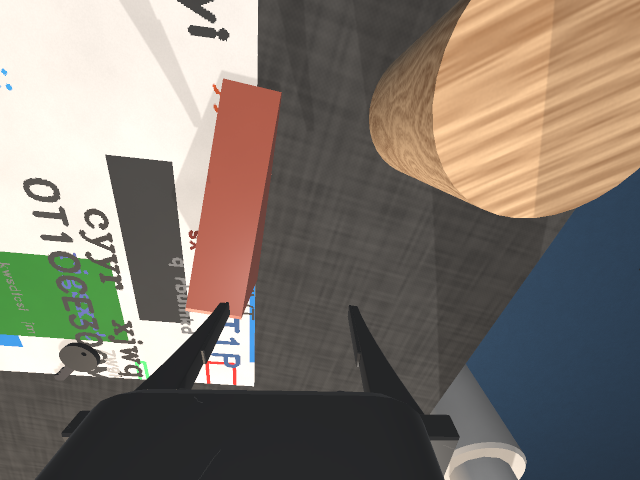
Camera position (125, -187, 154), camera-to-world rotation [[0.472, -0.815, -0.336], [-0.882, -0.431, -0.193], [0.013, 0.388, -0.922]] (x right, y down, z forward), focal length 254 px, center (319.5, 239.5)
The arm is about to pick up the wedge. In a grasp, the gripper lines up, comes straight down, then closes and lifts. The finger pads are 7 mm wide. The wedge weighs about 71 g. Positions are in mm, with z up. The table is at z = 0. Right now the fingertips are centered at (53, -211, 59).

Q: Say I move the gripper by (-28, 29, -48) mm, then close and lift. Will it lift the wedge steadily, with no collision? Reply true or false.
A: true

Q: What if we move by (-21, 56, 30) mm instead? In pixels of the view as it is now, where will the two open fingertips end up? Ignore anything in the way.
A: (17, 346) and (183, 349)

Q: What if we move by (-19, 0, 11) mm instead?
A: (206, 355) and (328, 357)
